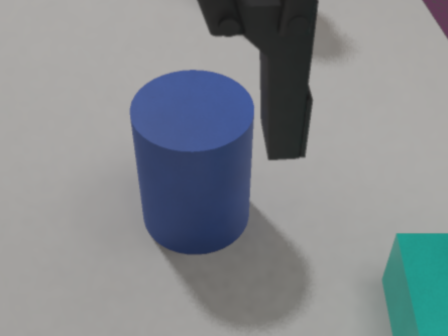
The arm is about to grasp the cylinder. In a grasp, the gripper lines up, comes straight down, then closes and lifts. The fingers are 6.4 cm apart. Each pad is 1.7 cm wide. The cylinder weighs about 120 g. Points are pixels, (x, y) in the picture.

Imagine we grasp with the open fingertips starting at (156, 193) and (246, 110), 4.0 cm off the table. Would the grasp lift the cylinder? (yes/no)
yes
